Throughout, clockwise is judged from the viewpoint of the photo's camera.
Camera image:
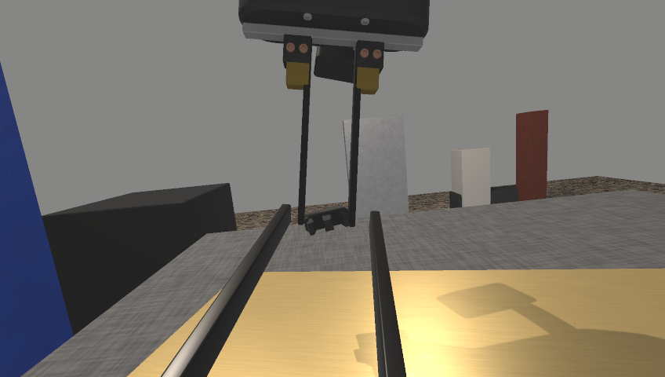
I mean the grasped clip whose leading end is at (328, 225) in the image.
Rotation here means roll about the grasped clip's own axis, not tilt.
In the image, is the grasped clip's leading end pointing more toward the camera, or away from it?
toward
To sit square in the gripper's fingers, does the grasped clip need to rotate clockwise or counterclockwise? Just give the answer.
clockwise
